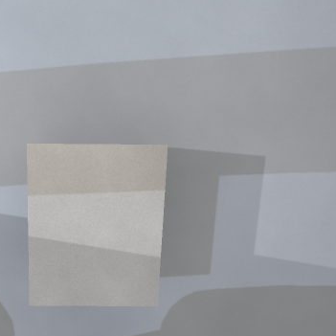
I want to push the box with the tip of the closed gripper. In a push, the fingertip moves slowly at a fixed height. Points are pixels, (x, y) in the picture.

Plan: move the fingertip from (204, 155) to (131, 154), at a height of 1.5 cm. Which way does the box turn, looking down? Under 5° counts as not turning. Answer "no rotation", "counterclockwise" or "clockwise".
counterclockwise

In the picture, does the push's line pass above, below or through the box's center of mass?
Above it

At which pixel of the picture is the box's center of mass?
(92, 220)

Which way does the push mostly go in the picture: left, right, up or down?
left
